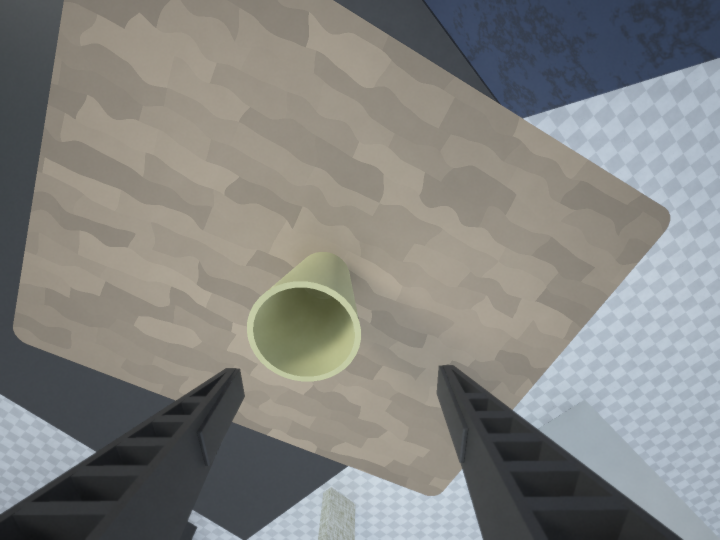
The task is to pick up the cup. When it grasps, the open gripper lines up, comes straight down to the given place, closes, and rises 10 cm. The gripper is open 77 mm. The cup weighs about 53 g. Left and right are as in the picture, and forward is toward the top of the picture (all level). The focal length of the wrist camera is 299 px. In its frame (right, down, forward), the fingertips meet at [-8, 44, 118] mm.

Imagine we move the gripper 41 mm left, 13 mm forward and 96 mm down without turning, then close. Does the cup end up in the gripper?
No
